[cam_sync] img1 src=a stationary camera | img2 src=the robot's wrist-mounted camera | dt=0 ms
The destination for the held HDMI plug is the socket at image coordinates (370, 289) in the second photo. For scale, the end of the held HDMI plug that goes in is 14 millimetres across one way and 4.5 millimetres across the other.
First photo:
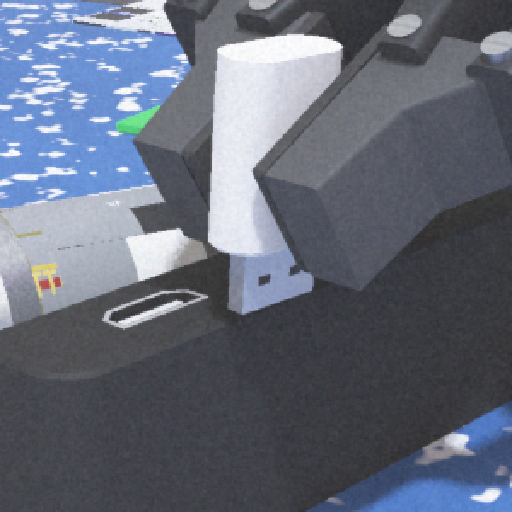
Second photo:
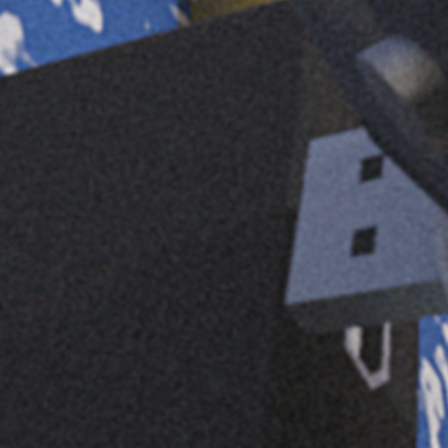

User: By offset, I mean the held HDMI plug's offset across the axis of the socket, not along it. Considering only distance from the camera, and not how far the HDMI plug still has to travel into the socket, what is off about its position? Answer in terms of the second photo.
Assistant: It is too close to the camera

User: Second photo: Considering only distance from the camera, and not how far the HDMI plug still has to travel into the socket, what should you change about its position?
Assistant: Move it farther from the camera

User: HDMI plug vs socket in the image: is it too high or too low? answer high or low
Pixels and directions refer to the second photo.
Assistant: high

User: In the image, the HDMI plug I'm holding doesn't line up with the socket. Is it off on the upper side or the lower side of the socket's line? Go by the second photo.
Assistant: upper

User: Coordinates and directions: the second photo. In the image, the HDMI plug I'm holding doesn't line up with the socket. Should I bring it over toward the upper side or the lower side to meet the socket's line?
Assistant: lower

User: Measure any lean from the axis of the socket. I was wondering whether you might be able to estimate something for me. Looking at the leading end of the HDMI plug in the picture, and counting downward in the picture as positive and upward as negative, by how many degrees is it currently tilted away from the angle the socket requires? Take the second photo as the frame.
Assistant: +2°

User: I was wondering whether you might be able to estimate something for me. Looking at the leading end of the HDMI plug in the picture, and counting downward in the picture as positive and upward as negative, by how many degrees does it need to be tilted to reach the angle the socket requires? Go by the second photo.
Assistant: -2°

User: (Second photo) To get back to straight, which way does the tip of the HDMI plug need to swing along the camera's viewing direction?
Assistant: Toward the camera
